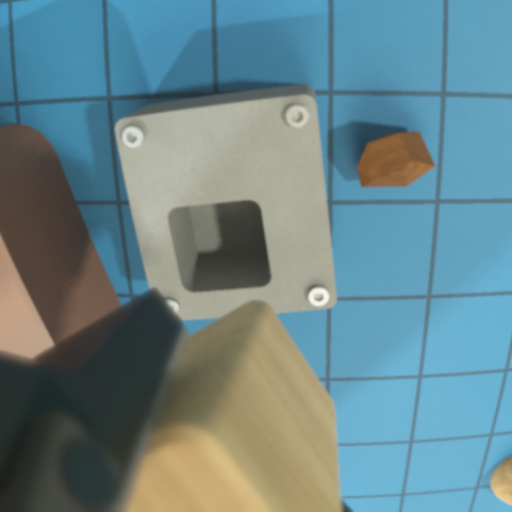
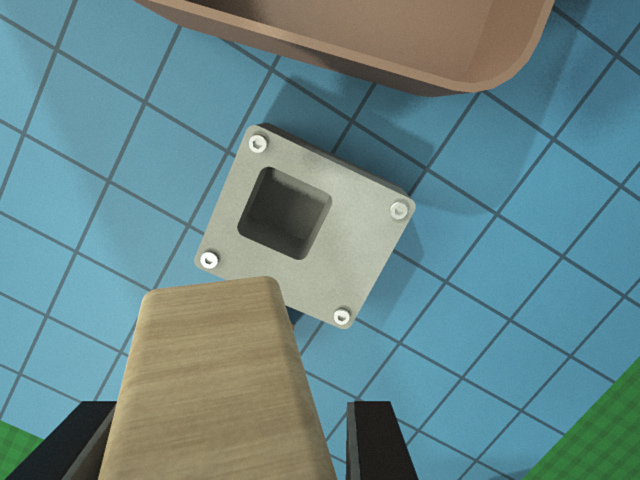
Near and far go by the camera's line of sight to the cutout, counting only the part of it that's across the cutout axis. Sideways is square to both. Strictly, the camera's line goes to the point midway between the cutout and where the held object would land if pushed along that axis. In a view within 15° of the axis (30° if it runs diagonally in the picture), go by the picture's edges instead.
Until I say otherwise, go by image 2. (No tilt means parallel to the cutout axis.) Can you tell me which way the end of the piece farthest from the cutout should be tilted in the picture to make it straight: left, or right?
Left
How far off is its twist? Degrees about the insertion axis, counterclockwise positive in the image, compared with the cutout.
+25
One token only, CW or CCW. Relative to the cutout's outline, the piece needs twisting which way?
CW
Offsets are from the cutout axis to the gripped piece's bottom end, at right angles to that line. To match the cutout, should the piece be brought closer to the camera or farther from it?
Closer
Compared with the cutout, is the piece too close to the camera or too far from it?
Too far
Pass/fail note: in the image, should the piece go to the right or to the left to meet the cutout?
To the right
